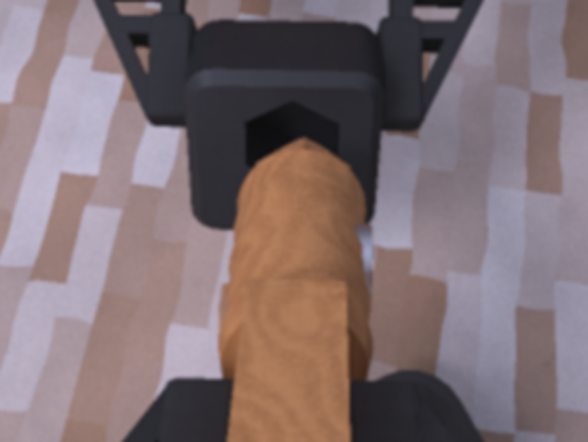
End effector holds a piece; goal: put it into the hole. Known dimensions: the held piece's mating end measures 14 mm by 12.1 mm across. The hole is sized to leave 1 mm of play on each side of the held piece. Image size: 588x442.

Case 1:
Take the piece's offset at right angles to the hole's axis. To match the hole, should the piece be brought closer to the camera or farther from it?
Farther

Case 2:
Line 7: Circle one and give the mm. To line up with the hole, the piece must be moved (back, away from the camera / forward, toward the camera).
Back, away from the camera, 5.5 mm

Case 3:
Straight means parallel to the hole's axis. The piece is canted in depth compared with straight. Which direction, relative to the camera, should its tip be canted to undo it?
Toward the camera

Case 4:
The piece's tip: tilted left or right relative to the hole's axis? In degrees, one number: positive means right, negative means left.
1

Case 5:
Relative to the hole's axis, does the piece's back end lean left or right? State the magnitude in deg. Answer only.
Left, 1°

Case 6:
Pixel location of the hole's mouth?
(291, 144)

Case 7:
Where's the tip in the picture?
(303, 156)

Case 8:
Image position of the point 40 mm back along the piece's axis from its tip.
(295, 356)

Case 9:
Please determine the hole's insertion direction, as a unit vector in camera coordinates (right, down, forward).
[0.01, -0.58, 0.81]

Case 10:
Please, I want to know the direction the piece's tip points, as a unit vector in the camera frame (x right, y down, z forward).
[0.03, -0.49, 0.87]

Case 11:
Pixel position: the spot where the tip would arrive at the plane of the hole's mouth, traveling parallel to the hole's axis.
(304, 115)
